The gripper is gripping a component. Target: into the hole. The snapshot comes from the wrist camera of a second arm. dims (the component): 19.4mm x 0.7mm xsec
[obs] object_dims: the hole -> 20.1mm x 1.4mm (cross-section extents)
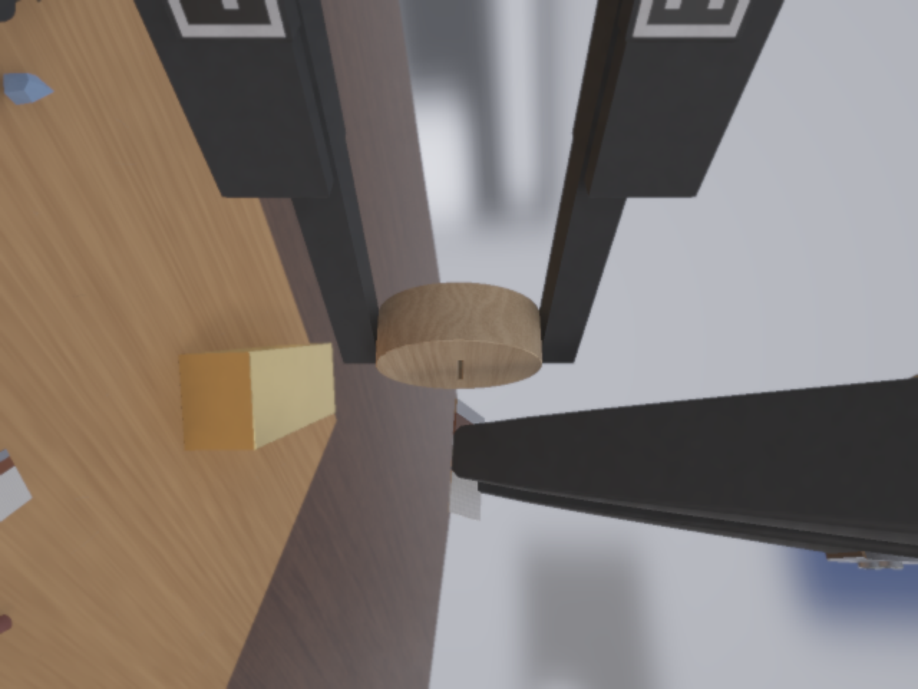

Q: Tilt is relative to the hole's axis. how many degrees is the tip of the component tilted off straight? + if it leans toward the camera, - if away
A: -6°
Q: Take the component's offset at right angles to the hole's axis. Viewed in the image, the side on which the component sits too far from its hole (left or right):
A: Right
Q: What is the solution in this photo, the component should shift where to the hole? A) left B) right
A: A
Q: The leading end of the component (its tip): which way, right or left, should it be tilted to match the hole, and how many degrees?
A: Left, 3°
